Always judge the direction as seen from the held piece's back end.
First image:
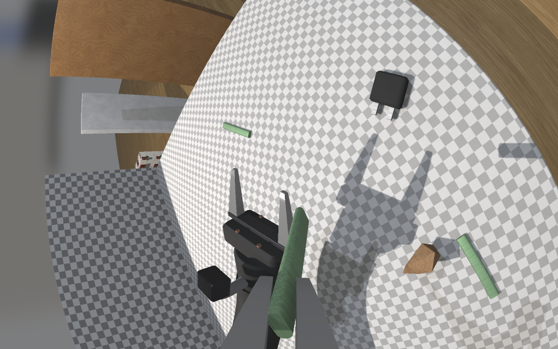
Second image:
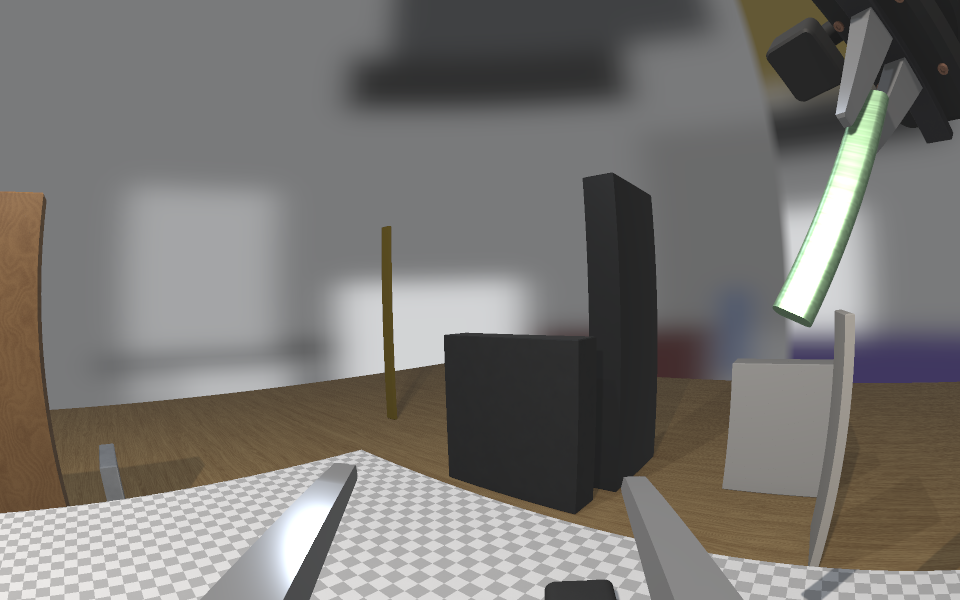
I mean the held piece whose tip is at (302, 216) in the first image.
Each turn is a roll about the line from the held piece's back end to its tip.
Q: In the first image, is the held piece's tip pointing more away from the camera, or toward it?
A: Away
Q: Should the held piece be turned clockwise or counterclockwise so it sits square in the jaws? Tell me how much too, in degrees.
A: Clockwise, 28 degrees
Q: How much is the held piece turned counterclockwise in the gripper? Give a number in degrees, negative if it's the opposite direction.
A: 28
